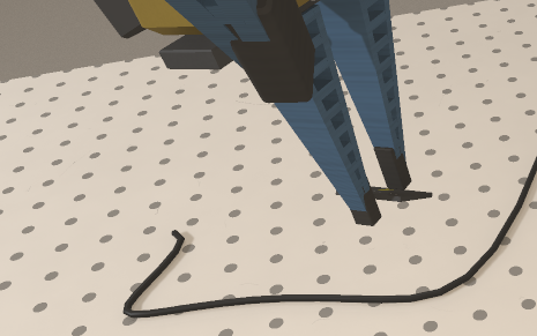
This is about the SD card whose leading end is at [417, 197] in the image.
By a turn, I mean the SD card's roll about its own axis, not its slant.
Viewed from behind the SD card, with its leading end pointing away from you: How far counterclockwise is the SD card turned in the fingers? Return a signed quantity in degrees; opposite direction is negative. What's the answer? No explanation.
+32
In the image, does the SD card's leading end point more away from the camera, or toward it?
toward
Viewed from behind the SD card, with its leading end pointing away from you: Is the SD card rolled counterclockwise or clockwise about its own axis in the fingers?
counterclockwise
